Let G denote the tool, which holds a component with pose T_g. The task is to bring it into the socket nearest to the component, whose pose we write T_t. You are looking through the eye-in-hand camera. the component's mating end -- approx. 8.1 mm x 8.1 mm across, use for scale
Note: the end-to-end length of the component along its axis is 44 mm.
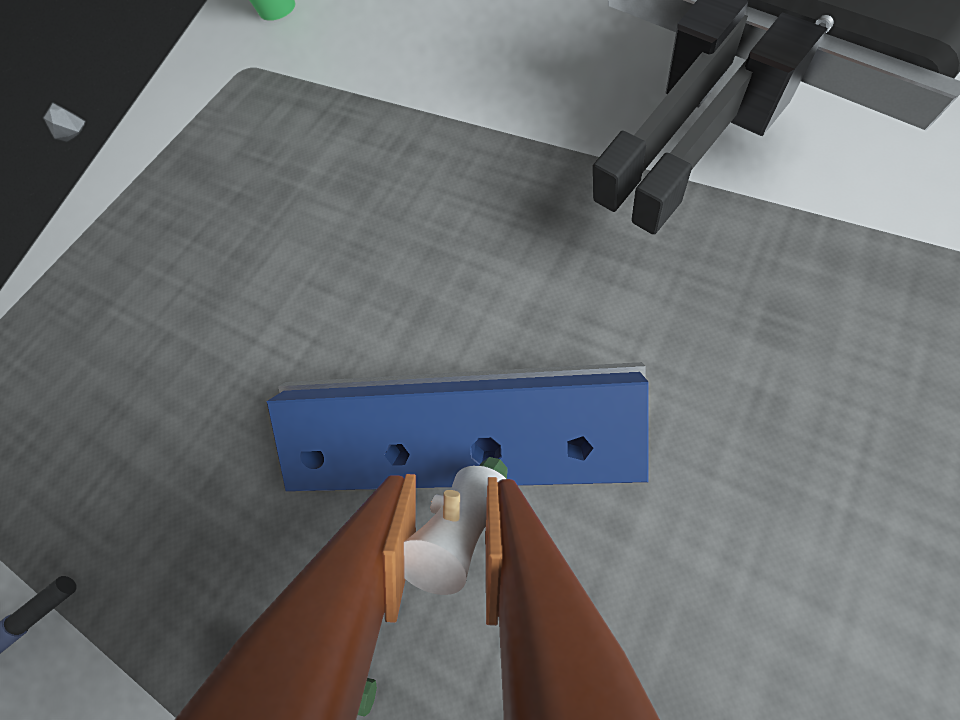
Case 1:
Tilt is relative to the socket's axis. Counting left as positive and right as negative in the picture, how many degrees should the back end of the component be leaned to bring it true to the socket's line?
-14°
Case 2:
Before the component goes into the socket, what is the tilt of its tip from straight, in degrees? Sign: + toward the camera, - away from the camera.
+3°
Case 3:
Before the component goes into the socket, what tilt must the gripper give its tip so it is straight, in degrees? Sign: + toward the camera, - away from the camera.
-3°
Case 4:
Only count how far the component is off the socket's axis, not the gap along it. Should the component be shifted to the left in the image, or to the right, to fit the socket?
It should be shifted to the left.
